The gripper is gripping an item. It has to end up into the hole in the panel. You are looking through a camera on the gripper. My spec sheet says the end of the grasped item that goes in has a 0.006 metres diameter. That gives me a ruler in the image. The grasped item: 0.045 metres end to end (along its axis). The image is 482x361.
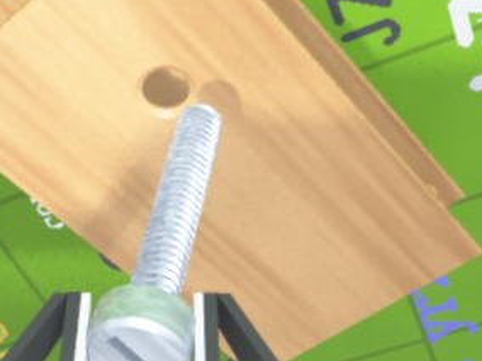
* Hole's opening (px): (165, 92)
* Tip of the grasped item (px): (201, 121)
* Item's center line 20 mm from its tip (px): (176, 212)
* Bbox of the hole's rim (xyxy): [141, 71, 189, 112]
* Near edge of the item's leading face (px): (201, 103)
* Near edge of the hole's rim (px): (165, 71)
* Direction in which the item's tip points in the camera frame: [0.17, -0.70, 0.70]
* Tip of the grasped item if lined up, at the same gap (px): (165, 133)
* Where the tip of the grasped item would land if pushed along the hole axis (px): (199, 80)
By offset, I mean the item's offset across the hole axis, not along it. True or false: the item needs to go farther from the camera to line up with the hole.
True
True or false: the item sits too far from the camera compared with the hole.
False
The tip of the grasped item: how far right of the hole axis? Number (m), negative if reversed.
0.005
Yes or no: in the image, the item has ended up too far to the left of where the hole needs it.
No
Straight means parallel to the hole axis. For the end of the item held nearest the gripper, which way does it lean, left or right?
left
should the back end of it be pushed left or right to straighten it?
right
